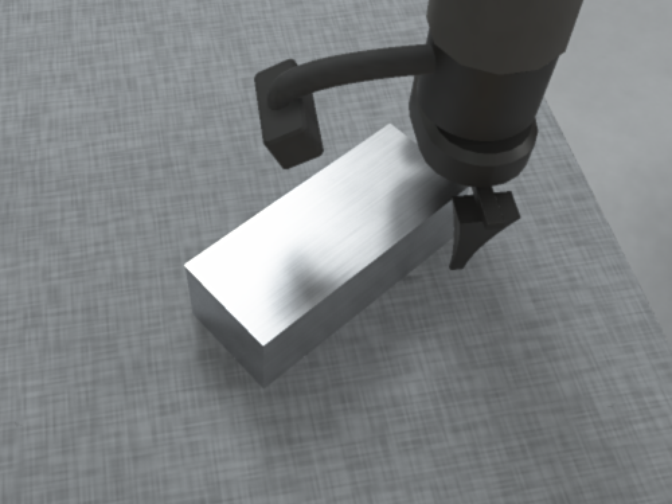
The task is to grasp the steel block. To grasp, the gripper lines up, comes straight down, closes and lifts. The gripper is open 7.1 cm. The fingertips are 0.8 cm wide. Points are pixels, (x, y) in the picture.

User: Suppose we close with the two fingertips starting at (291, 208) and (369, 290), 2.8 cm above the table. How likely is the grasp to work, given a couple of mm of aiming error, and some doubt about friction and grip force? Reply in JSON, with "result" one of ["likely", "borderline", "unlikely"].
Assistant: {"result": "borderline"}
